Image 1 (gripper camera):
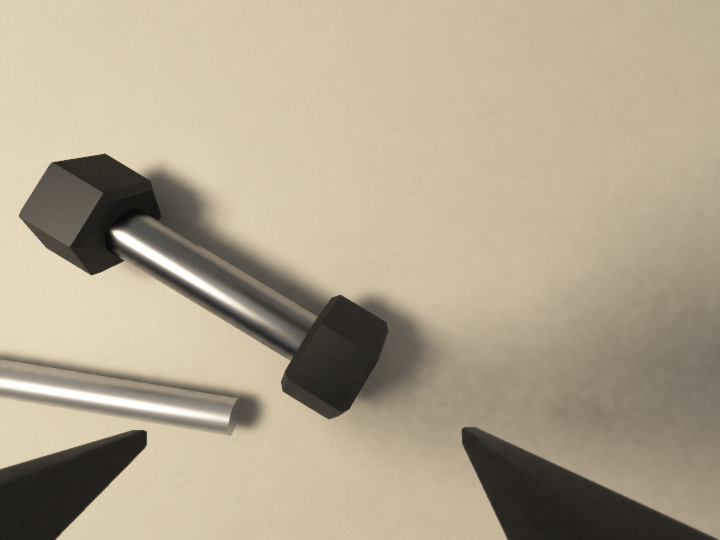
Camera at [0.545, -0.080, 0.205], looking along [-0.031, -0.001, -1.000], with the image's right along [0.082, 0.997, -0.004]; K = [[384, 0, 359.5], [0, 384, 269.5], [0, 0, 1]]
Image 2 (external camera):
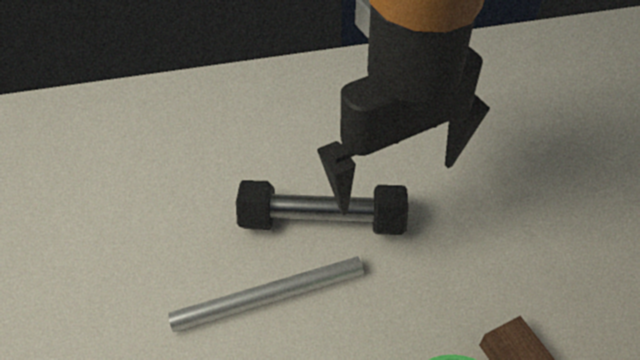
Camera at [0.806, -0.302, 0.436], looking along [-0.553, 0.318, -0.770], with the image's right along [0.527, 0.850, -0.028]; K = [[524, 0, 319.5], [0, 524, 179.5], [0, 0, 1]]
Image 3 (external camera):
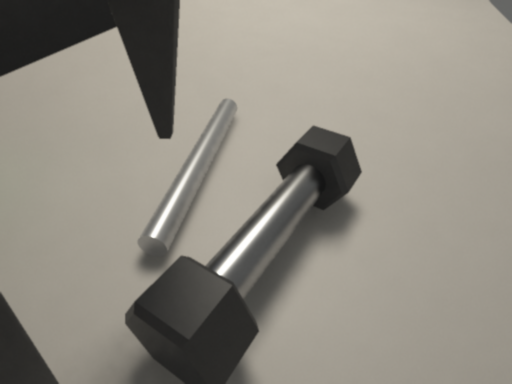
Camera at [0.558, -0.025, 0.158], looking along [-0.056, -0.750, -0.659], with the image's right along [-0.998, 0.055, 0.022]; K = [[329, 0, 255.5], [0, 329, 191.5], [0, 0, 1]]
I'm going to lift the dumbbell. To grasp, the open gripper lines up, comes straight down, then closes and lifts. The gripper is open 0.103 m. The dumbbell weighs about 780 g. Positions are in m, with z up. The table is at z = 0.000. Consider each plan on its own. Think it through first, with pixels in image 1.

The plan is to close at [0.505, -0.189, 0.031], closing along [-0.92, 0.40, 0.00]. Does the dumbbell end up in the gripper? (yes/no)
Open fingertips: [75, 322] and [152, 109]
Their height above the table: 0.031 m
Way in: clear.
The fingers overlap it by 0.015 m from their tips.
They meet a corner or a slope.
That's too steep for friction to hold.
Answer: no

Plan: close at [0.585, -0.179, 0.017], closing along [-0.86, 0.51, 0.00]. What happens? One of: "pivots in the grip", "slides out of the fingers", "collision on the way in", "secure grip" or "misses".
Open fingertips: [115, 479] and [210, 286]
Their height above the table: 0.017 m
Way in: a finger hits the dumbbell at [197, 280].
Answer: collision on the way in
